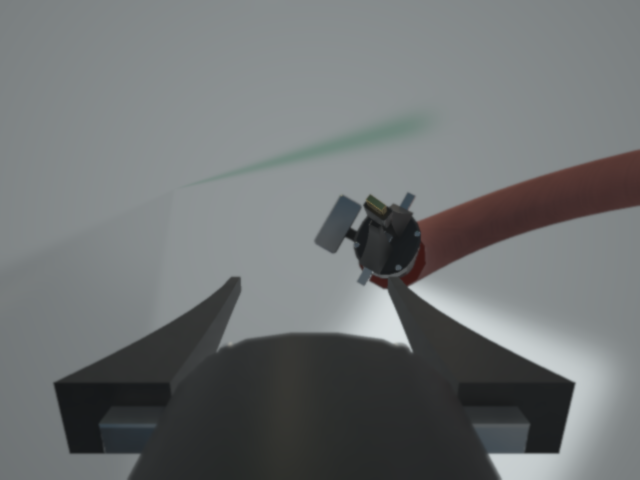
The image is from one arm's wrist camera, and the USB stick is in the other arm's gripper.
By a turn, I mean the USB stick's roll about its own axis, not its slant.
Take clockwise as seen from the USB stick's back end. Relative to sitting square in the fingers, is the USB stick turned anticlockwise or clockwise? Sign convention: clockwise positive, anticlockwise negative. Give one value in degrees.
-9
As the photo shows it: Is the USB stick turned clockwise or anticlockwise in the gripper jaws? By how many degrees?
9° clockwise
